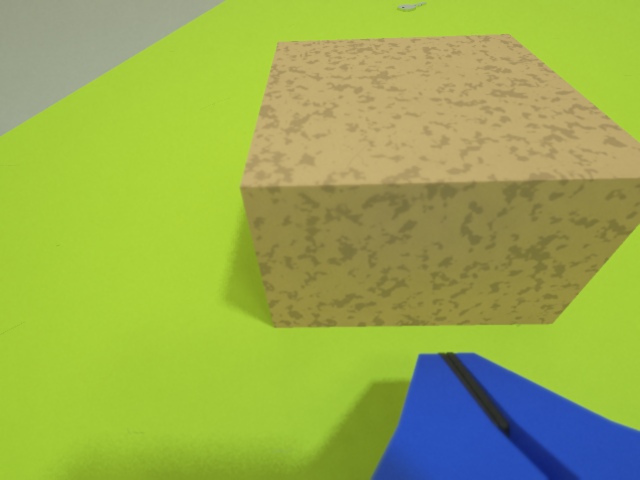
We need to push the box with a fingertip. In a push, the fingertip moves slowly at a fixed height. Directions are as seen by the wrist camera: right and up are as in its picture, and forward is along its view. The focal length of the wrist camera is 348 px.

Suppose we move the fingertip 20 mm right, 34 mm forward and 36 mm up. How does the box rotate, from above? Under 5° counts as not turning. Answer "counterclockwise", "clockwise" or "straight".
counterclockwise

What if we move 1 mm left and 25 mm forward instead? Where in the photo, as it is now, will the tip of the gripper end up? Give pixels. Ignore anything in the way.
(415, 335)

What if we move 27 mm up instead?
(444, 258)

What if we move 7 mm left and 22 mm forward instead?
(401, 337)

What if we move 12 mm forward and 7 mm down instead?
(431, 369)

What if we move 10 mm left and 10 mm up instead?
(406, 323)
